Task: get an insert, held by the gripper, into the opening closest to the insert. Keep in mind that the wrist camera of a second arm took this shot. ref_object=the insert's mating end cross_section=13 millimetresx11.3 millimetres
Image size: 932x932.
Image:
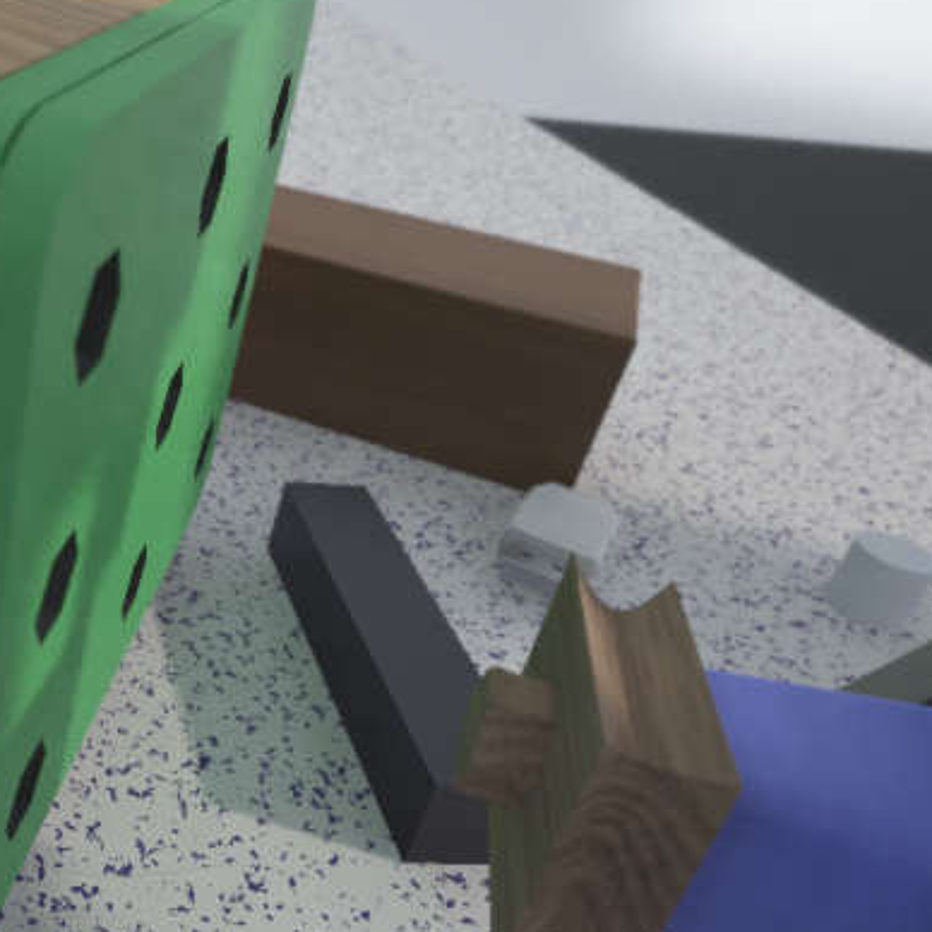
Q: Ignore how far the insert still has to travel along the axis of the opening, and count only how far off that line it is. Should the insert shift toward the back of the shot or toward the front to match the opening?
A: Toward the front
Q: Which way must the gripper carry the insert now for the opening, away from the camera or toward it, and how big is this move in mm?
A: Toward the camera, 3.5 mm.
